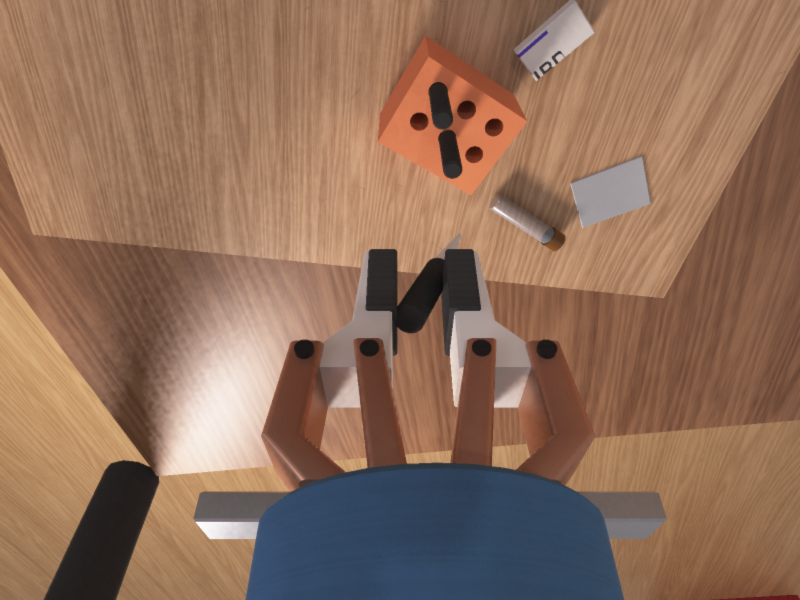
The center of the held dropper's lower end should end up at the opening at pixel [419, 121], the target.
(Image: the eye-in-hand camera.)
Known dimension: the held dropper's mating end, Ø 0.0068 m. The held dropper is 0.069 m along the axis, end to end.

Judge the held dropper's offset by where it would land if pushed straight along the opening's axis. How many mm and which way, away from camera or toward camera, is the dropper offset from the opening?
13.6 mm away from the camera.

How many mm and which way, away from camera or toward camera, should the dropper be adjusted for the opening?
13.6 mm toward the camera.

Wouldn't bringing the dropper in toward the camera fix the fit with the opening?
Yes

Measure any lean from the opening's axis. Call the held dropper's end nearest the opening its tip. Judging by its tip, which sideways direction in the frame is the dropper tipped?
Right

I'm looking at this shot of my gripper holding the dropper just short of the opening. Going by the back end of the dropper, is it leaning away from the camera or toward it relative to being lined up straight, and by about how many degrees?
Toward the camera, 15°

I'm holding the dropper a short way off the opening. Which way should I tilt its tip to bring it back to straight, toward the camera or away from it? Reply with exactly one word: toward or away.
toward

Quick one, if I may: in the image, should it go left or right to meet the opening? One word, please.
left

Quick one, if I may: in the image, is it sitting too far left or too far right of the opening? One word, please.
right
